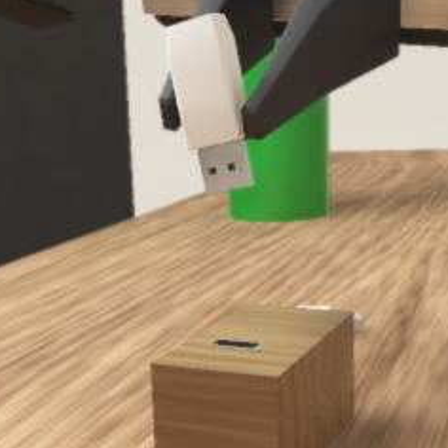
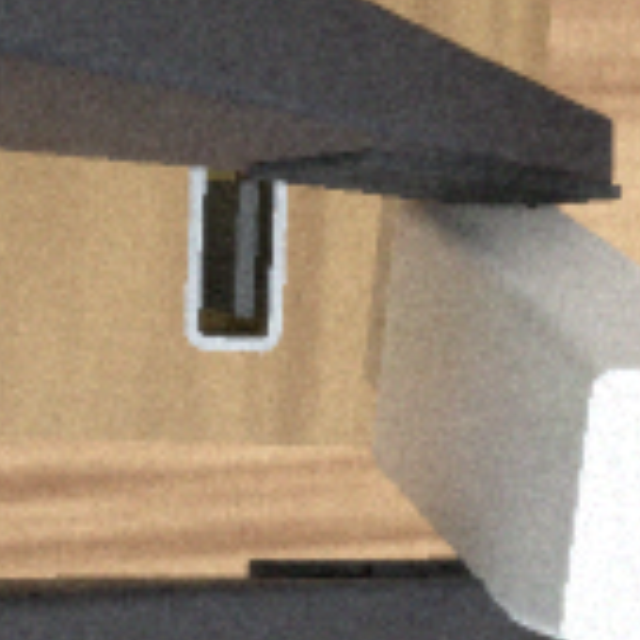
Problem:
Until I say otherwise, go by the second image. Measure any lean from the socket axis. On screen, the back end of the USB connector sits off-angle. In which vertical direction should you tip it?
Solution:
Up
